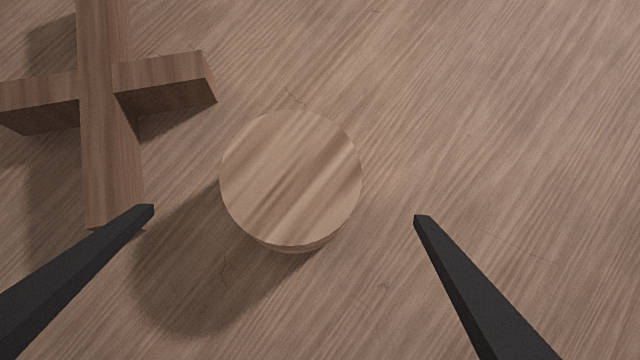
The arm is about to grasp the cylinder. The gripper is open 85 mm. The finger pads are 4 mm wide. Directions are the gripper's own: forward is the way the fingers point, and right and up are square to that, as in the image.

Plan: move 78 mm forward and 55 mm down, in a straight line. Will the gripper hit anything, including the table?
Yes
